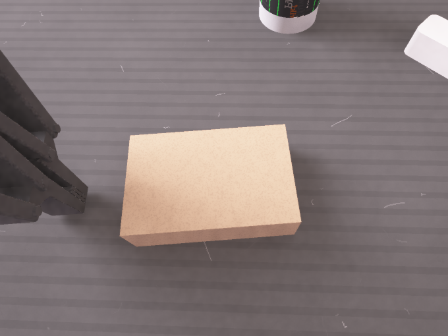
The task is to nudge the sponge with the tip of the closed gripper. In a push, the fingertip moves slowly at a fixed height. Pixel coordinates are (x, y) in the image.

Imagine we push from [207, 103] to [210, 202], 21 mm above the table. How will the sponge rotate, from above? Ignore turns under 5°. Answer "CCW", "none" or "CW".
none
